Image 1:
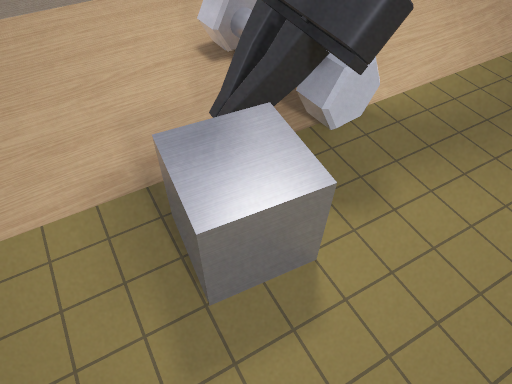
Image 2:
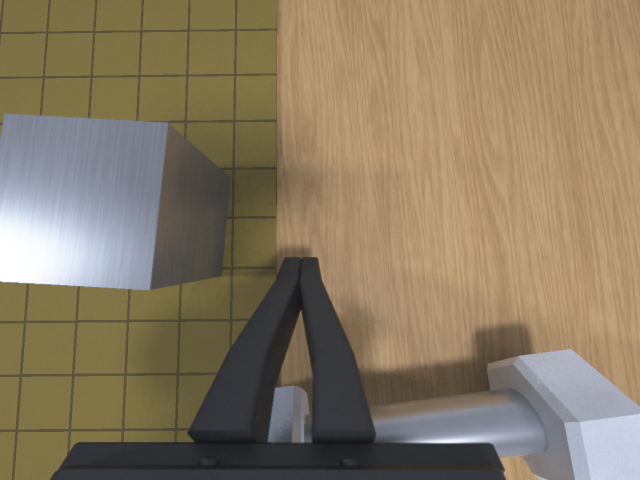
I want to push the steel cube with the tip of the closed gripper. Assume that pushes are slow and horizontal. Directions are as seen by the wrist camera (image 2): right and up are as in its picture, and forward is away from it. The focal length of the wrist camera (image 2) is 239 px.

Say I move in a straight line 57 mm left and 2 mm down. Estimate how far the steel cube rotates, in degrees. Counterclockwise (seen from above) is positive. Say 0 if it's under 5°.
-21
